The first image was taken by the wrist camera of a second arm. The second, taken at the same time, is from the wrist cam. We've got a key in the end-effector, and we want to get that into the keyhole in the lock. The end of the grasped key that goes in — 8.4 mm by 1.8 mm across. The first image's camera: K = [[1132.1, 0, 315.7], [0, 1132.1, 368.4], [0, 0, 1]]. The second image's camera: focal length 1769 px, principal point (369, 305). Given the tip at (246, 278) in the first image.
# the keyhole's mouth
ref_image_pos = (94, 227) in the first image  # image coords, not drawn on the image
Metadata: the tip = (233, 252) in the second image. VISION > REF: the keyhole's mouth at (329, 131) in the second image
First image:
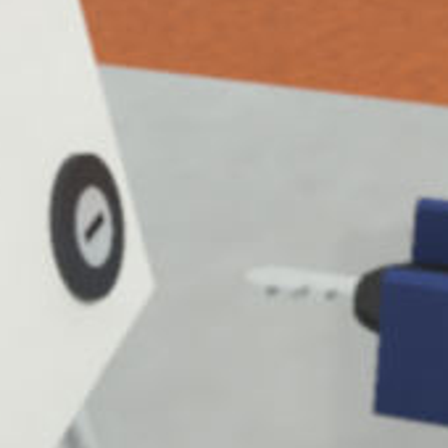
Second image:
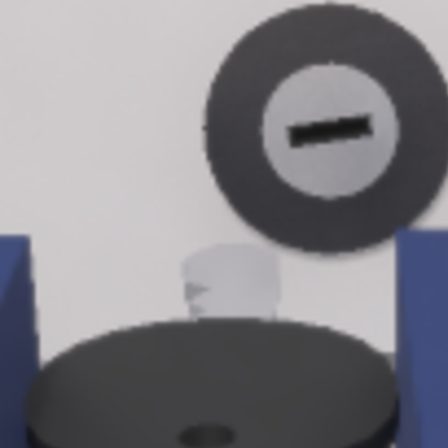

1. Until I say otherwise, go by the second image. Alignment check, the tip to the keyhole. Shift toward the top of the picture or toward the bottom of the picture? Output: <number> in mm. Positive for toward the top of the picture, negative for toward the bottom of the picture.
7
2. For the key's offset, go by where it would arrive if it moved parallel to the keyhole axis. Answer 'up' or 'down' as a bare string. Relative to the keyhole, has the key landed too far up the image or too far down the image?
down
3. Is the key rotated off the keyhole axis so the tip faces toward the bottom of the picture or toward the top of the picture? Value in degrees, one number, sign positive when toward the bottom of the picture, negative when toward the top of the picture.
-9.1
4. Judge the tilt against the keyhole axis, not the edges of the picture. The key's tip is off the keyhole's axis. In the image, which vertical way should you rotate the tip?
Down
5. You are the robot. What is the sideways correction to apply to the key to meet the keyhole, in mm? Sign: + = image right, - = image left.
+9 mm
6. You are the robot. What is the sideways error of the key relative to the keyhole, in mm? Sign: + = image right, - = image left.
-9 mm
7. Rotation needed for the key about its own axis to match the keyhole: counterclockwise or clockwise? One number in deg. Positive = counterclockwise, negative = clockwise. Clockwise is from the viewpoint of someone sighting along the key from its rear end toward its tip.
7.9
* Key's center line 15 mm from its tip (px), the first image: (332, 289)
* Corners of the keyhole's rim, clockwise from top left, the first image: (101, 209), (104, 221), (86, 245), (83, 233)
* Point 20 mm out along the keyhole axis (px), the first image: (197, 223)
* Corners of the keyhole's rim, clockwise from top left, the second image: (286, 126), (369, 113), (373, 136), (289, 148)
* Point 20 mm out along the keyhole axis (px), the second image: (330, 157)
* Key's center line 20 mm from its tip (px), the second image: (222, 338)
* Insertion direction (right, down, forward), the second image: [-0.02, -0.22, 0.97]
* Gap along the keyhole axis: 31 mm
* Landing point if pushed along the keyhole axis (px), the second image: (247, 197)
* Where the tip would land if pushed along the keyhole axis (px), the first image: (82, 281)
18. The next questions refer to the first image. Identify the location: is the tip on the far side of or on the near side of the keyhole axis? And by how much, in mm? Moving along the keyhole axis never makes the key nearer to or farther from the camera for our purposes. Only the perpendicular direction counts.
Near side, 6 mm
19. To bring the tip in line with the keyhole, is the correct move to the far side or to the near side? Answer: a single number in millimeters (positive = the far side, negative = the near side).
6
